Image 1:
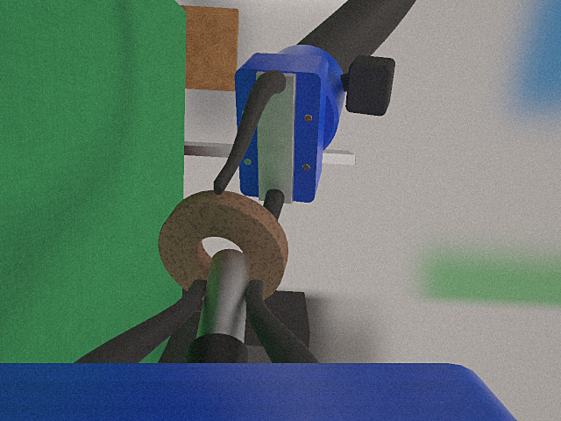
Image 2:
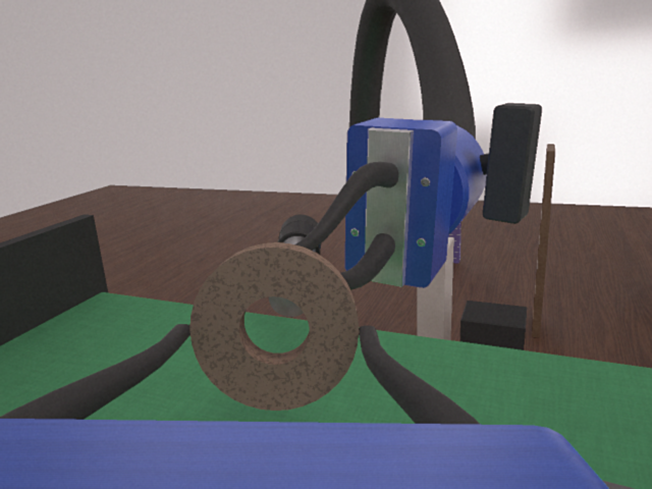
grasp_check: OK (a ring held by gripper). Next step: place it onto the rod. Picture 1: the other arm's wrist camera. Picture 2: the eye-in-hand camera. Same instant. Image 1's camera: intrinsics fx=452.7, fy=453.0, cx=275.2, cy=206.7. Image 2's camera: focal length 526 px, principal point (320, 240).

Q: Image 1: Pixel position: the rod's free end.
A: (230, 264)
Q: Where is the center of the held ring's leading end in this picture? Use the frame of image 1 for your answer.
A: (219, 259)
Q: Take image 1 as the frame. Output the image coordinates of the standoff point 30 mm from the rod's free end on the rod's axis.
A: (235, 221)
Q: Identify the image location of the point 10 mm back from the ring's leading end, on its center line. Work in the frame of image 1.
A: (226, 244)
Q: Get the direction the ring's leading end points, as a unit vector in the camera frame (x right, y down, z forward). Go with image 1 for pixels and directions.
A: [-0.19, 0.53, -0.83]
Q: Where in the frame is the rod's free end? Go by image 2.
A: (290, 297)
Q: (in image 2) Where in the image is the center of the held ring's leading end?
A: (277, 321)
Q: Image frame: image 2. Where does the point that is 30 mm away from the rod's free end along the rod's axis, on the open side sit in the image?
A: (283, 340)
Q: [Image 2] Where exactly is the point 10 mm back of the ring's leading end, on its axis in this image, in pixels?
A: (274, 330)
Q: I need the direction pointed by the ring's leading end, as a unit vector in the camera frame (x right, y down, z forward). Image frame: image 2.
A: [0.02, -0.15, 0.99]
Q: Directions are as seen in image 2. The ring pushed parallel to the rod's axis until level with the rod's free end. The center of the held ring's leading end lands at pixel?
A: (279, 310)
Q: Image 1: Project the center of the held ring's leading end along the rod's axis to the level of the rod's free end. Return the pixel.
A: (217, 271)
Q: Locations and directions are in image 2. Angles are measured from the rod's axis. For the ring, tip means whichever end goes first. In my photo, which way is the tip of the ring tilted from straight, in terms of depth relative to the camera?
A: Away from the camera
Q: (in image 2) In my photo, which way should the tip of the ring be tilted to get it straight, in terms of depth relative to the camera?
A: Toward the camera
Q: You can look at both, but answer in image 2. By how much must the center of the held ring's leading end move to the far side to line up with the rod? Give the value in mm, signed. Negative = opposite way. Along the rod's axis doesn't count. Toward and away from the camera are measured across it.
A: -6
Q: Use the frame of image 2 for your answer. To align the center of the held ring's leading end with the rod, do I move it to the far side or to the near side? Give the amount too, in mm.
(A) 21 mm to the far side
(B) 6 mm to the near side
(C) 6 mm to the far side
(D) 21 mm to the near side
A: B
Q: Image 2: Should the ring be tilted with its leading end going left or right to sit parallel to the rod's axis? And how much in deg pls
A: left, 2 degrees
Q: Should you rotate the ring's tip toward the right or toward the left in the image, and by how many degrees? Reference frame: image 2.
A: Toward the left, 2°
